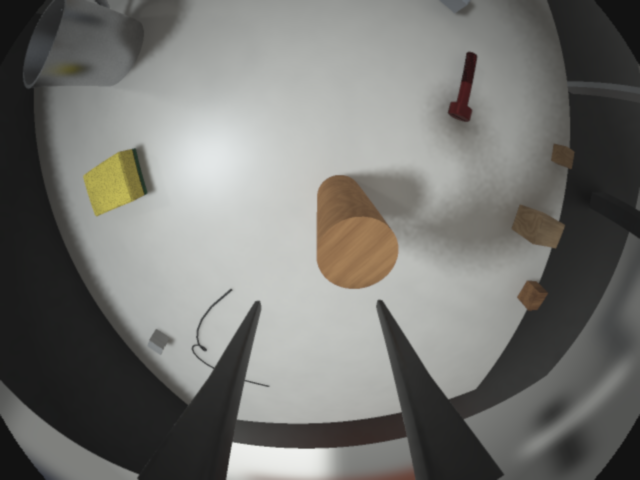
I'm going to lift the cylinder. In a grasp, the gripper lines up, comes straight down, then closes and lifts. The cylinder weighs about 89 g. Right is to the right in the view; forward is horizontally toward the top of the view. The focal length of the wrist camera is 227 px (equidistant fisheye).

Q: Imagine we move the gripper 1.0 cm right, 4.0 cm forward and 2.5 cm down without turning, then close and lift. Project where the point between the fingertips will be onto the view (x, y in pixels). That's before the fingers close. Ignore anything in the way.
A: [334, 227]

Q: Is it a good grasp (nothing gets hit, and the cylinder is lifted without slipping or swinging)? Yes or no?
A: Yes
